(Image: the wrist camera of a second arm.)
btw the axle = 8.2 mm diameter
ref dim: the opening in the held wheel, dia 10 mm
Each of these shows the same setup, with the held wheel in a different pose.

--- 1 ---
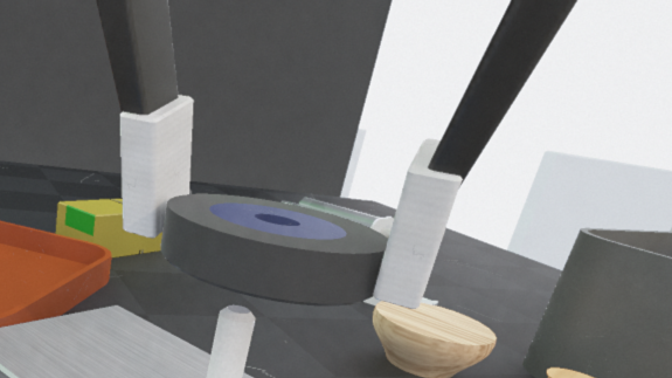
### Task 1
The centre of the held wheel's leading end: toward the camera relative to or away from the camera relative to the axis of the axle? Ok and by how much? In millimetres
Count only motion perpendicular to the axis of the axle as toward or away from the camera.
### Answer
1.1 mm away
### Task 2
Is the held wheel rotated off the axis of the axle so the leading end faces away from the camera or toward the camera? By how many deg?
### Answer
0 degrees
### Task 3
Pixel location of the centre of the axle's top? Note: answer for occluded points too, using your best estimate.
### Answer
(238, 309)
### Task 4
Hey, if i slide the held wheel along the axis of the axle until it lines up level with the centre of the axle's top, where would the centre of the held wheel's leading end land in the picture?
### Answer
(256, 311)

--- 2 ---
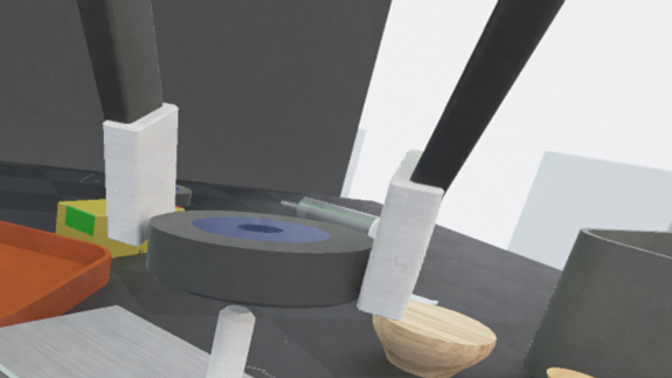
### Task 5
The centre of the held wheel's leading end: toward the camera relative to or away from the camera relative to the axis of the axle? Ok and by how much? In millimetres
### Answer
0.8 mm toward
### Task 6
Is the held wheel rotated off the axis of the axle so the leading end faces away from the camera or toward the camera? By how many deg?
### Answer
2 degrees toward
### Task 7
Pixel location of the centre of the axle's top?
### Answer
(238, 309)
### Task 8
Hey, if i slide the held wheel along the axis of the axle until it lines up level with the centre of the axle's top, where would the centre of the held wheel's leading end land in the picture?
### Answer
(246, 312)

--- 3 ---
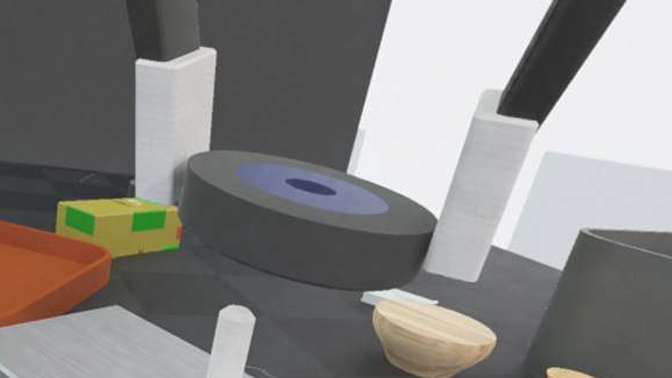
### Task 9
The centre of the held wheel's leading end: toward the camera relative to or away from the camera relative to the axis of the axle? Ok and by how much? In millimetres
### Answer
9.2 mm toward
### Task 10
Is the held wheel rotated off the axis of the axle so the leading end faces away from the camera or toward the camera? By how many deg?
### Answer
5 degrees away
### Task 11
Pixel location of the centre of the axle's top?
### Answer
(238, 309)
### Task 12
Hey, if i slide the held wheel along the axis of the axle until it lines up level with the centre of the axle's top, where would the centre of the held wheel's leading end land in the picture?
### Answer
(272, 331)

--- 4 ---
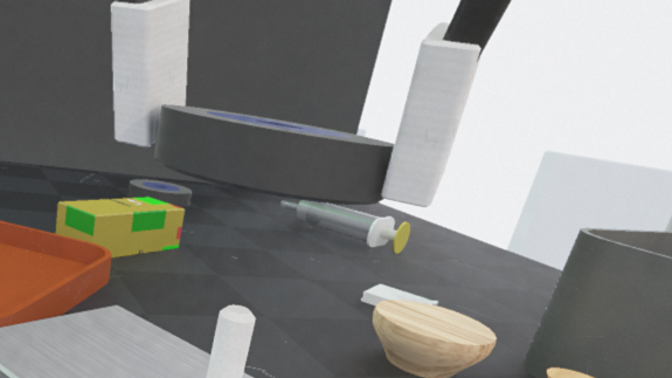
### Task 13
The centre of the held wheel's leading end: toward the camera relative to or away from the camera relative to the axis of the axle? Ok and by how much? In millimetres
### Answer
0.0 mm
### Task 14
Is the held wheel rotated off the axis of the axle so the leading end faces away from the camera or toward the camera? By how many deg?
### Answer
0 degrees
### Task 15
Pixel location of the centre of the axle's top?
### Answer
(238, 309)
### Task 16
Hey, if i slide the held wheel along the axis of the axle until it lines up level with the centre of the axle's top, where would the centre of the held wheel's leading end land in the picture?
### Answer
(238, 309)

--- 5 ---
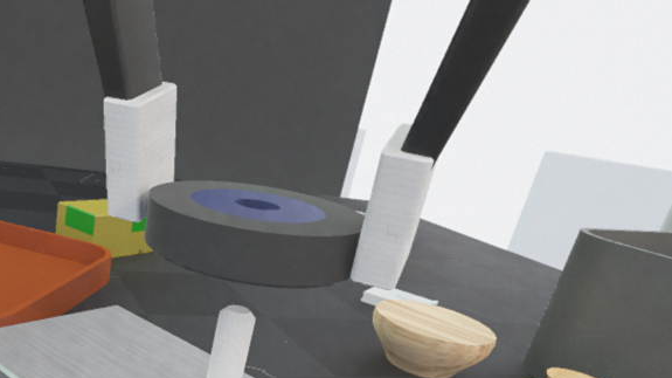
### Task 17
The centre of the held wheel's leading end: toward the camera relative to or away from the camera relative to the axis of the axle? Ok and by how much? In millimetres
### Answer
4.1 mm away
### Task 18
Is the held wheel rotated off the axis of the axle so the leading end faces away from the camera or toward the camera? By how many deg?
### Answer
2 degrees away
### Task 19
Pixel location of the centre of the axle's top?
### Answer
(238, 309)
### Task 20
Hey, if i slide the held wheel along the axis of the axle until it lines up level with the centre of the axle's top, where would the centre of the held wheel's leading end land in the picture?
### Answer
(238, 303)

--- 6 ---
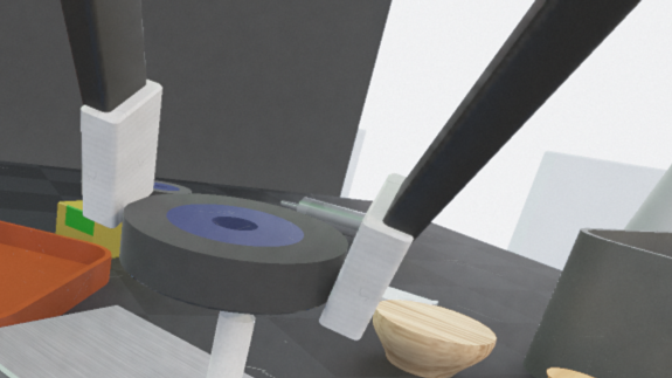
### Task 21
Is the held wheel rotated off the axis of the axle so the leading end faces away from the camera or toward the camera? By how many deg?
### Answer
4 degrees away
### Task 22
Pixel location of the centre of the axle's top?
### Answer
(238, 309)
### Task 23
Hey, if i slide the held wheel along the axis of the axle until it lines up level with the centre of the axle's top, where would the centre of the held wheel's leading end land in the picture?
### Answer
(219, 306)

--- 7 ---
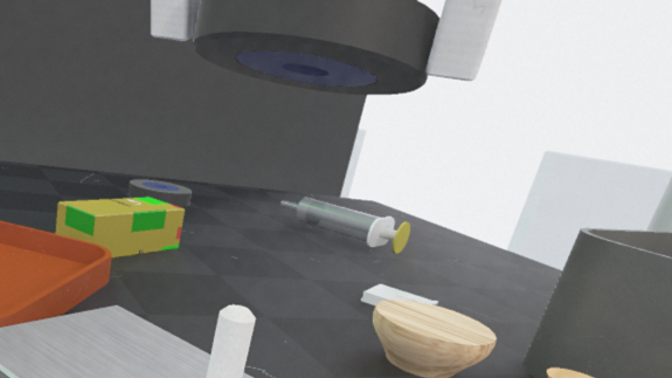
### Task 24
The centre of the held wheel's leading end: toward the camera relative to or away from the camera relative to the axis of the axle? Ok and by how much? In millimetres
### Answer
9.0 mm away
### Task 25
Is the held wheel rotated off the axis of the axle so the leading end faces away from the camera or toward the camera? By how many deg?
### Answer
8 degrees toward
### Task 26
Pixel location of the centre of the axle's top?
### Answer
(238, 309)
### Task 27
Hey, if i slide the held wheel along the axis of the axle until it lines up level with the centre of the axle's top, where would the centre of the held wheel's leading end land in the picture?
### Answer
(253, 299)

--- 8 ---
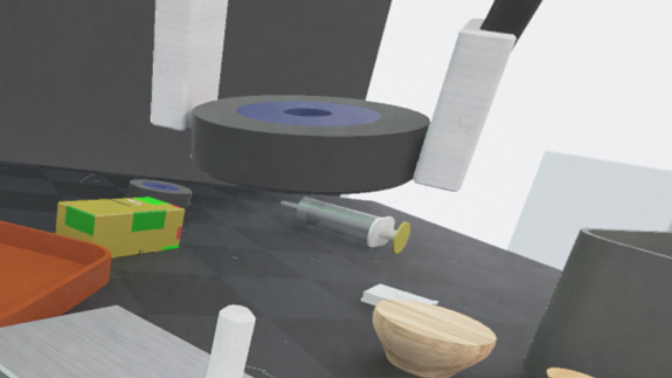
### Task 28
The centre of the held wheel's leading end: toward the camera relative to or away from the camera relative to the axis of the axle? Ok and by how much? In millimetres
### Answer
7.8 mm away
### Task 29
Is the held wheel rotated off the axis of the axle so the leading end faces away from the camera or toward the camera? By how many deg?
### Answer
8 degrees away
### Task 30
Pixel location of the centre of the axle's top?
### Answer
(238, 309)
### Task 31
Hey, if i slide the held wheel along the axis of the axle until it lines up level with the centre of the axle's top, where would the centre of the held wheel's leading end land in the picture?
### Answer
(268, 304)
